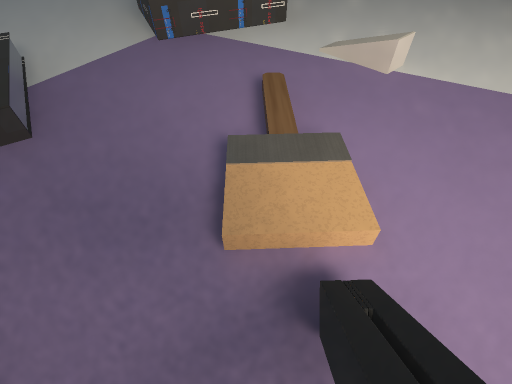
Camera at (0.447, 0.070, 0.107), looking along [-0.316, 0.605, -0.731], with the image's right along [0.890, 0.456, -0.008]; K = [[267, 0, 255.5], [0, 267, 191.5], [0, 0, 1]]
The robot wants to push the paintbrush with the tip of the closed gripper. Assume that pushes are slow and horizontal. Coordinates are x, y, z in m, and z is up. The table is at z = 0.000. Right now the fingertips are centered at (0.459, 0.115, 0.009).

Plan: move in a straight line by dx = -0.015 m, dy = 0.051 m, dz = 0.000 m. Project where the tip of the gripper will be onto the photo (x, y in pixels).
(341, 198)

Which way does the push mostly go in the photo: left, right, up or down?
up

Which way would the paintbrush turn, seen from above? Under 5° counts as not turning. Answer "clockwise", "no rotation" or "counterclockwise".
counterclockwise
